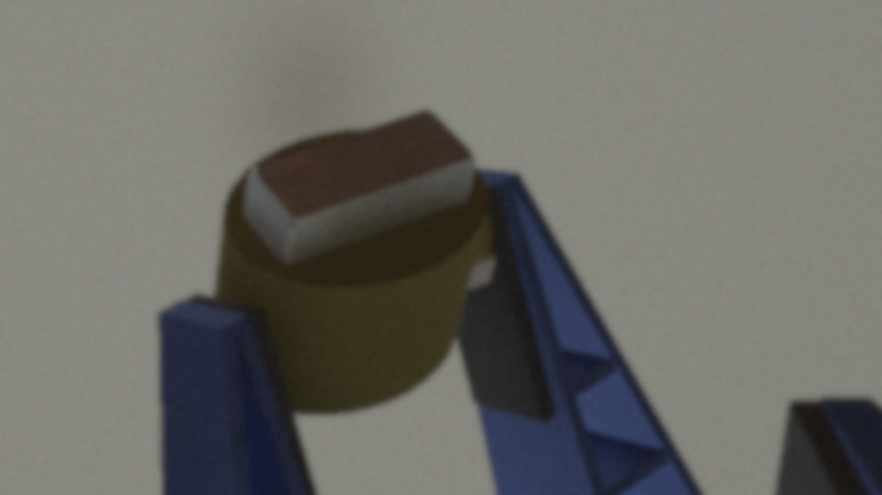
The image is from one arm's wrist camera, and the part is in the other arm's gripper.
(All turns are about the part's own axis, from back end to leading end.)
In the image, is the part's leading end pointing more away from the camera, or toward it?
Toward
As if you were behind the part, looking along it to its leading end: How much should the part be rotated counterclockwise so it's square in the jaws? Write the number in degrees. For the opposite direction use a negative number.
-7.7
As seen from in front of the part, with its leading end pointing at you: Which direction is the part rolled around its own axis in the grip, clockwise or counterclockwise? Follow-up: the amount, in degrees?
7.7 degrees clockwise
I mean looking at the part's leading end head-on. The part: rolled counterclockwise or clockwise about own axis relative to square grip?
Clockwise
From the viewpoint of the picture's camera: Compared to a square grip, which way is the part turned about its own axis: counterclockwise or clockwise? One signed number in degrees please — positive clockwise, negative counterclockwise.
7.7
